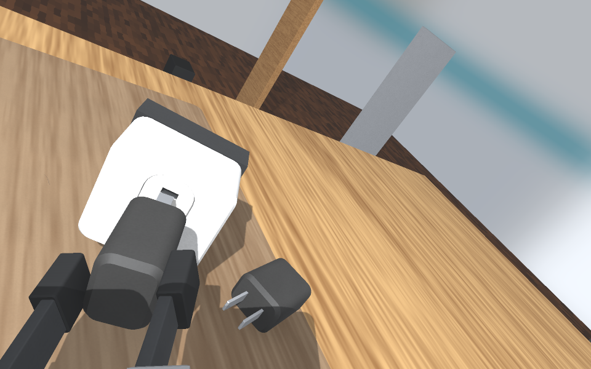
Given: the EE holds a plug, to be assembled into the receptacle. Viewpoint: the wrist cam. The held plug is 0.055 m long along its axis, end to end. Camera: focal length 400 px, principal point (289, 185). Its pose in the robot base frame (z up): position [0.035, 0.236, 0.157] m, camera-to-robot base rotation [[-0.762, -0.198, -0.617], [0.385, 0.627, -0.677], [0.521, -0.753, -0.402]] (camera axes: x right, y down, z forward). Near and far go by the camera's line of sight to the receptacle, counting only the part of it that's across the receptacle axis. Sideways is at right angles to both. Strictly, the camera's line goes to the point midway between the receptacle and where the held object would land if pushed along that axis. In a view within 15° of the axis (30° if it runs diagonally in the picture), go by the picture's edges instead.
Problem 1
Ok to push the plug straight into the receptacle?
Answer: Not yet. Roll the plug 7.1° clockwise, as seen from its rear end. Then guide it straight in.

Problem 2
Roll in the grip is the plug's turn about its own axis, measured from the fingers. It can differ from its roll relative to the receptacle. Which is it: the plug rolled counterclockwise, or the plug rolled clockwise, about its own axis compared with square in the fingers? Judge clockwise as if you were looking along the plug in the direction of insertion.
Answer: Clockwise

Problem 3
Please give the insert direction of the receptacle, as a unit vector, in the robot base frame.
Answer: [-0.41, -0.91, 0.00]

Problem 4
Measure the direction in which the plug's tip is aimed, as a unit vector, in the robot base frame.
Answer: [-0.41, -0.91, 0.00]

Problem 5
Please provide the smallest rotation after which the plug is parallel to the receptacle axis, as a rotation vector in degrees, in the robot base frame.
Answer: [0, 0, 0]

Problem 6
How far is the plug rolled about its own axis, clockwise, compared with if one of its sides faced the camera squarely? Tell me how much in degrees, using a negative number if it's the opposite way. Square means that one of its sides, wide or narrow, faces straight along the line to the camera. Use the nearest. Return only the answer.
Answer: -3.9

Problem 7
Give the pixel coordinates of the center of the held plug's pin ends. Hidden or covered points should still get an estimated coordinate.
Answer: (162, 206)

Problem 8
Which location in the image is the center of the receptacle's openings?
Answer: (163, 203)

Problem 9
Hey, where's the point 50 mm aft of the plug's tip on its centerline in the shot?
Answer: (126, 287)

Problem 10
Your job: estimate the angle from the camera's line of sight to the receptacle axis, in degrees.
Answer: 35.0°

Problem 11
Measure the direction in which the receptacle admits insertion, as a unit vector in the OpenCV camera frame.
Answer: [-0.03, -0.49, 0.87]

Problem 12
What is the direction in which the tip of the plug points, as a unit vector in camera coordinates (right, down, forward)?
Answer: [-0.03, -0.49, 0.87]

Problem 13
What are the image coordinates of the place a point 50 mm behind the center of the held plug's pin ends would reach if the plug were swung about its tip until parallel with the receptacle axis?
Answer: (126, 287)

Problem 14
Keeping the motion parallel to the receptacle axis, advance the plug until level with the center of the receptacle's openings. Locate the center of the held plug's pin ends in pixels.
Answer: (164, 204)
